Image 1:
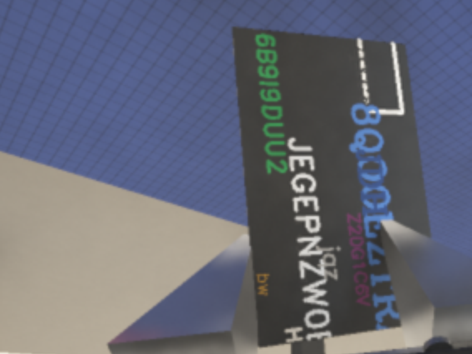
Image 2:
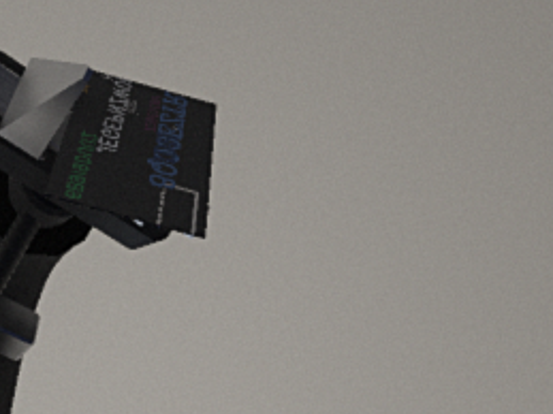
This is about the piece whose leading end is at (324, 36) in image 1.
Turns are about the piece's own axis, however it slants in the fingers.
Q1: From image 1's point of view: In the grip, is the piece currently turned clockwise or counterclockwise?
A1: Clockwise
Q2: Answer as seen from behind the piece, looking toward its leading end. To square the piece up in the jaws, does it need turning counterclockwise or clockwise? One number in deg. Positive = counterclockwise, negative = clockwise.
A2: 18
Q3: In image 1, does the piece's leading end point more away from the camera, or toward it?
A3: Away
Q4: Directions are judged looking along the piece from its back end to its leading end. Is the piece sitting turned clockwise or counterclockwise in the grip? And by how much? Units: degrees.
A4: Clockwise, 18°
